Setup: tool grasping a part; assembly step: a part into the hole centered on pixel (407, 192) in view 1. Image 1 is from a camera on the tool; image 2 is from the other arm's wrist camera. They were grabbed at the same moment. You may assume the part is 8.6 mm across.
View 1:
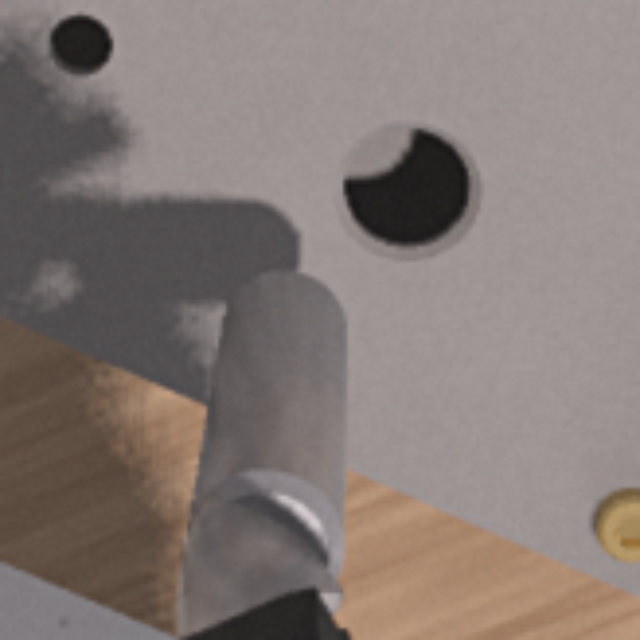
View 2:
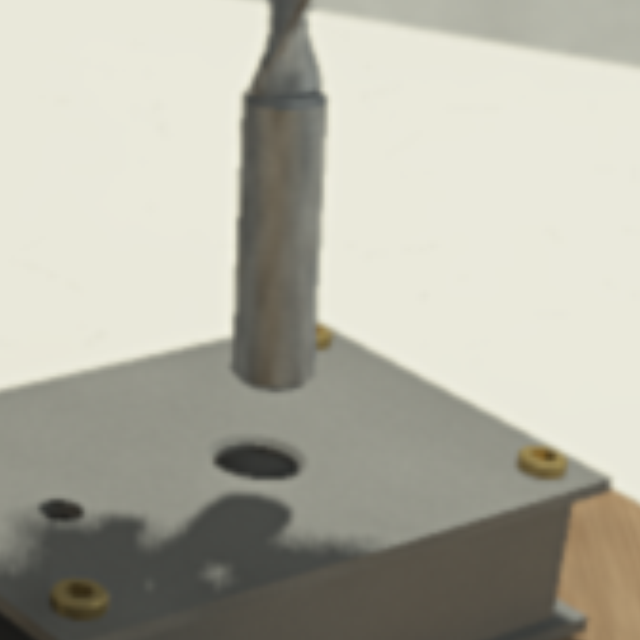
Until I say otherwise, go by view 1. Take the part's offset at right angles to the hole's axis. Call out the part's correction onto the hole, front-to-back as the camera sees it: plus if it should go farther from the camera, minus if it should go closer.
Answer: -3.5 mm

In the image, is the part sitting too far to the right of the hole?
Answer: No

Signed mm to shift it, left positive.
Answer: -9.3 mm

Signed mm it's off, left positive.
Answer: 9.3 mm

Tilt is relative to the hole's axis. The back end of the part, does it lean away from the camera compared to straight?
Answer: No
